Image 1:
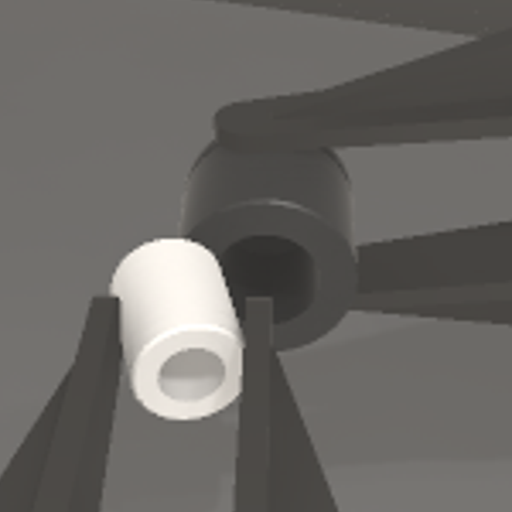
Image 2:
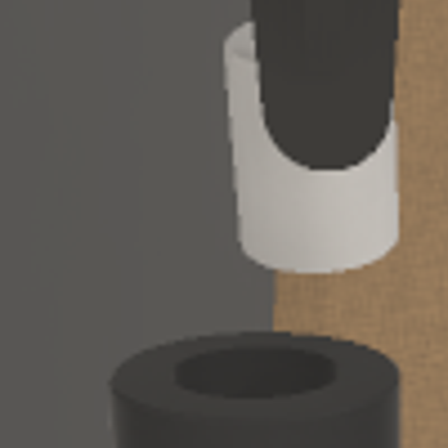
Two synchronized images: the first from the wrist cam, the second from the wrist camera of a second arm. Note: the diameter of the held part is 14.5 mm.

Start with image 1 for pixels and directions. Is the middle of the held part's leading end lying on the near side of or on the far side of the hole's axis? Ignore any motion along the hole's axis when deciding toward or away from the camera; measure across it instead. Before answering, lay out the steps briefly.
Image 1: leading end at (167, 285), hole at (265, 280)
Image 2: leading end at (319, 235), hole at (255, 371)
Let g be the gap along the axis, d the offset away from image 1's camera, and s the offset to the right in image 1
s ≈ -13.0 mm
In image 1 it looks 1.0 mm out along the axis: 0.56 g + 0.83 d + 0.05 s = 1.0
In image 2 it looks 12.2 mm out along the axis: 0.95 g + 0.05 d - 0.3 s = 12.2
Solving: g = 9.0 mm, d = -4.1 mm
Answer: near side

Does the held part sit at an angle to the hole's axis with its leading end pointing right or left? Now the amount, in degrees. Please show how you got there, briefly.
Leading end at (167, 285)
10 mm back along its center line: (179, 331)
If it were straight, that would be at (160, 330)
The difference has a component of 19.0 px right
At about 8.13 px/mm, that's 19.0 / 8.13 = 2.3 mm
Its back end leans asin(2.3 / 10) = 13° that way, so its leading end points left
Answer: left, 13 deg
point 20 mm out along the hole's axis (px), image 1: (262, 370)
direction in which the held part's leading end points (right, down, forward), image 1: [-0.22, -0.58, 0.78]
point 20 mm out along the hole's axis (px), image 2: (248, 139)
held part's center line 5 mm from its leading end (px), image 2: (316, 185)
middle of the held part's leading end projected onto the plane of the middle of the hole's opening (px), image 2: (321, 330)
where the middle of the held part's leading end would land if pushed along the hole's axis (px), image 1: (172, 248)

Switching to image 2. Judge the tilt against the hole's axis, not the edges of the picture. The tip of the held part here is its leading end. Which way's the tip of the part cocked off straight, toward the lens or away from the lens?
Away

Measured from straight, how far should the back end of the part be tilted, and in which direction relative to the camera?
13°, away from the camera
